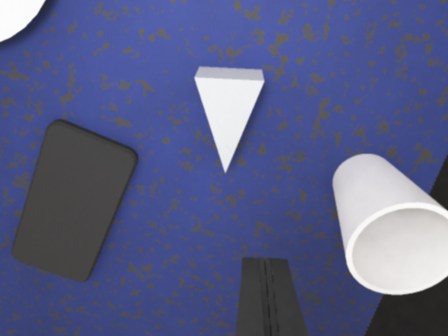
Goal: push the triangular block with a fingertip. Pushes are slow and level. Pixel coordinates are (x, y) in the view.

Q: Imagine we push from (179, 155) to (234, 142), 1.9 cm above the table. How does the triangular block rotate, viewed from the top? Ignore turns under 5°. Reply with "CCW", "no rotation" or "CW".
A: CCW

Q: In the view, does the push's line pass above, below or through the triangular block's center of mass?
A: Below it

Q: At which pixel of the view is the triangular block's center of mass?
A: (228, 105)

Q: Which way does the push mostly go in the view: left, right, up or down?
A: right
